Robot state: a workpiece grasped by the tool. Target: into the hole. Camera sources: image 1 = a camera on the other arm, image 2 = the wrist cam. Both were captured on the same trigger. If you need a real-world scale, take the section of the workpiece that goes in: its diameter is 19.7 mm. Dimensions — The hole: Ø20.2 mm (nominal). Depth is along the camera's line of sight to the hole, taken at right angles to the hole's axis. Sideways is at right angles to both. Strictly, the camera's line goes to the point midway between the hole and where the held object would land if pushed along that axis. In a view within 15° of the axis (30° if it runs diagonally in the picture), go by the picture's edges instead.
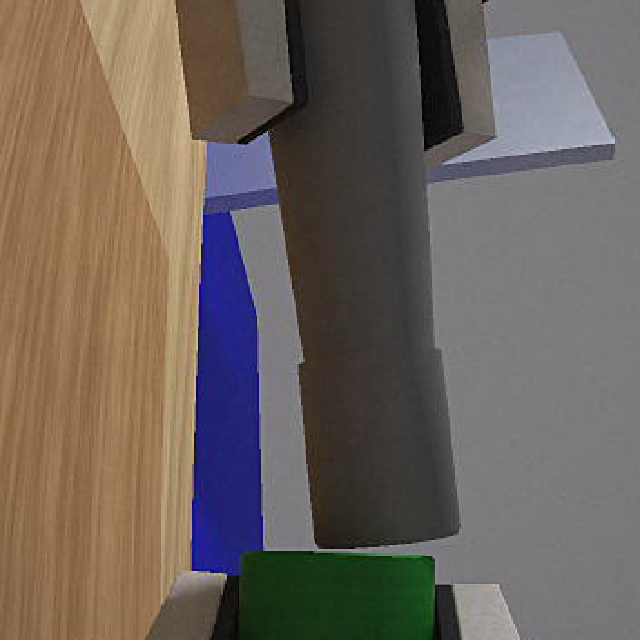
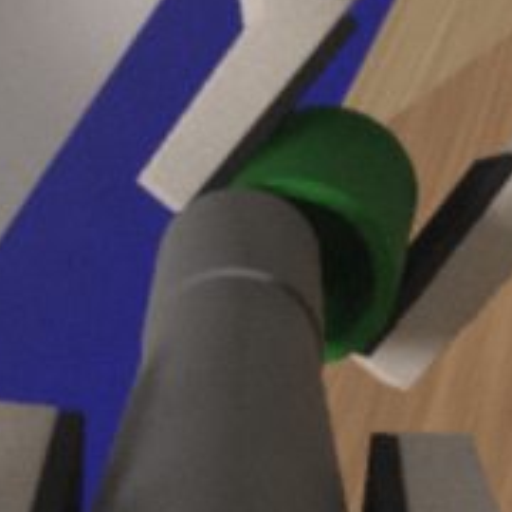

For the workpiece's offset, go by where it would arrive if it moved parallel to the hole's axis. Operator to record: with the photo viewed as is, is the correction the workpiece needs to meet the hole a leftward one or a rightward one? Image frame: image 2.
Rightward
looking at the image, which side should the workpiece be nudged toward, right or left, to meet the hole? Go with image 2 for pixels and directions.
right
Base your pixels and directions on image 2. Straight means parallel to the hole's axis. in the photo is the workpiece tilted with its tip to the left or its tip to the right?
left
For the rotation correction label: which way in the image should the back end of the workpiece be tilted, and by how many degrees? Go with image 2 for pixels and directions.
Left, 9°
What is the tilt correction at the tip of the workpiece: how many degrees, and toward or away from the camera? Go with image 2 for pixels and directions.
4° toward the camera
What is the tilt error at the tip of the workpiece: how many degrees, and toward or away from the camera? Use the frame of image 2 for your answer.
4° away from the camera
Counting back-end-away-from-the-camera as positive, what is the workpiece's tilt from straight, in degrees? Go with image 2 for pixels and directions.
-4 degrees
